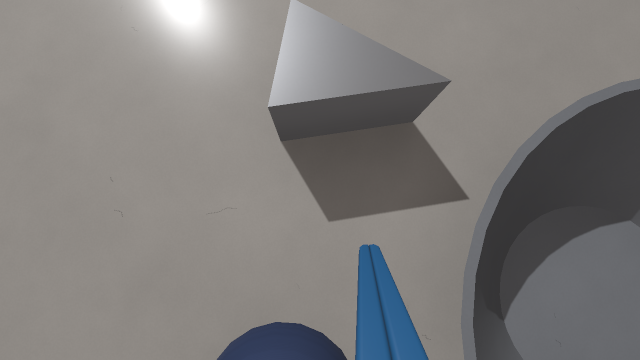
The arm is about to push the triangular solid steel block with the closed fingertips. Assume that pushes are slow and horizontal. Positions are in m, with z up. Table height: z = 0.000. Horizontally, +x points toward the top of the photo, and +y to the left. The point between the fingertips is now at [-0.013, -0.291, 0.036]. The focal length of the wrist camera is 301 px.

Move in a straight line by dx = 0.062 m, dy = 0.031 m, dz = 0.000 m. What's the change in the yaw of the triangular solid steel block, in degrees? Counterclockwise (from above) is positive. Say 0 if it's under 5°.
-25

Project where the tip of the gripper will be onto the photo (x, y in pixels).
[280, 79]

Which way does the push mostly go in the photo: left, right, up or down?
up

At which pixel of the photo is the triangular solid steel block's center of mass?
[333, 87]
